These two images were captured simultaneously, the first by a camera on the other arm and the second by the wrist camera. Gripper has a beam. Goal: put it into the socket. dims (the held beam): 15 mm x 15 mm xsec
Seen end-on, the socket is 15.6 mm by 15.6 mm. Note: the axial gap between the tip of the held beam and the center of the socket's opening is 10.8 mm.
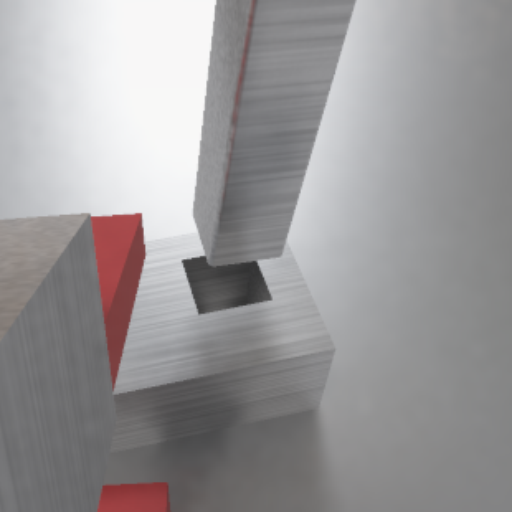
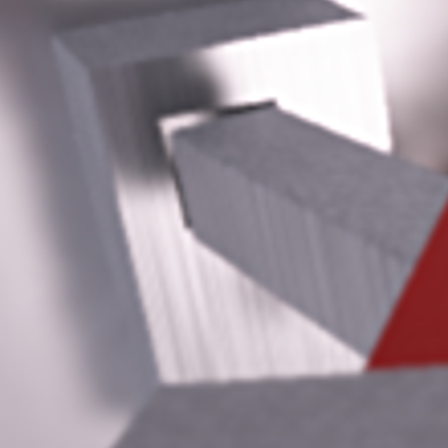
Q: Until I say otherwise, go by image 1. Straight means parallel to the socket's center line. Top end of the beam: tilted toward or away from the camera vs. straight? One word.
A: toward
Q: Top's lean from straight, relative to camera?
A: 3° toward the camera.
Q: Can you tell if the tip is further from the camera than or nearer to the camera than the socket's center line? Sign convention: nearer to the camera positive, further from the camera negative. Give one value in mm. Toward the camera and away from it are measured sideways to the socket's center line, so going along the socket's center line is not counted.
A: -2.5
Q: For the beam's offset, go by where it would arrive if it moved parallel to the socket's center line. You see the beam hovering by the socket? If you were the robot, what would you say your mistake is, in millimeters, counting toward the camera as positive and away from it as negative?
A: -2.5 mm
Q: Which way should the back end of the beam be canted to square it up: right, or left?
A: It should be canted left.
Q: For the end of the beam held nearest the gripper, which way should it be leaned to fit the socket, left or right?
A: left
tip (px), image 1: [236, 233]
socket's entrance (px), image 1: [225, 279]
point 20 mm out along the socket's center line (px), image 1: [229, 206]
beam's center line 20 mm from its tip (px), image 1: [252, 152]
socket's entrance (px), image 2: [231, 163]
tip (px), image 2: [239, 173]
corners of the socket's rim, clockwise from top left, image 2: [160, 120], [277, 96], [296, 203], [184, 231]
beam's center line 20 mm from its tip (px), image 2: [302, 208]
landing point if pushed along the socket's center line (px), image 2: [214, 150]
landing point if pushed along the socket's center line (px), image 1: [234, 270]
